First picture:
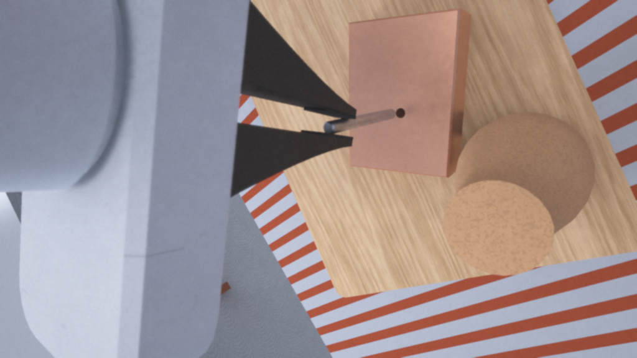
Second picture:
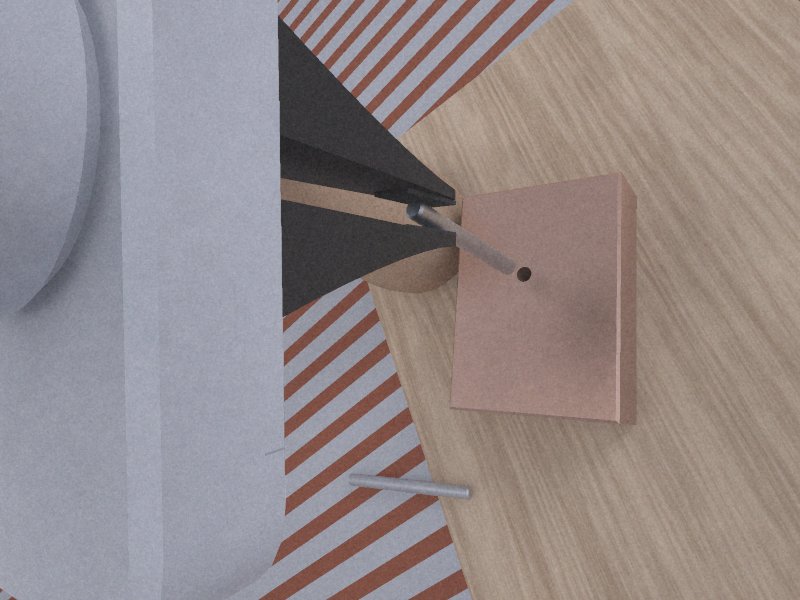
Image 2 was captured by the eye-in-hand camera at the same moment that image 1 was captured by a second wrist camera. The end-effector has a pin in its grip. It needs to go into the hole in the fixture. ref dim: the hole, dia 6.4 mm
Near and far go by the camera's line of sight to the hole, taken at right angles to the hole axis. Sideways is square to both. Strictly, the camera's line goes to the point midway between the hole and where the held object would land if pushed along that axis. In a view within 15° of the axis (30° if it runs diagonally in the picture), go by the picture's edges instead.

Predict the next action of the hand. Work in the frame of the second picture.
Shift the pin 0.9 mm toward the top of the picture. Then push it straight in.
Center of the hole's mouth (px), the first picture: (400, 113)
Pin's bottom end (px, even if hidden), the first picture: (391, 113)
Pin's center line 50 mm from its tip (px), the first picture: (350, 123)
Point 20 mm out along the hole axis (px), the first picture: (387, 116)
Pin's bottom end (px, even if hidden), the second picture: (508, 267)
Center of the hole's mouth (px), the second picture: (524, 274)
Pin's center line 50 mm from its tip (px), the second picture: (447, 229)
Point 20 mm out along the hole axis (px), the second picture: (504, 262)
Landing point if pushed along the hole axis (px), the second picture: (523, 276)
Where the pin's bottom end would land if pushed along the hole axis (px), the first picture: (400, 111)
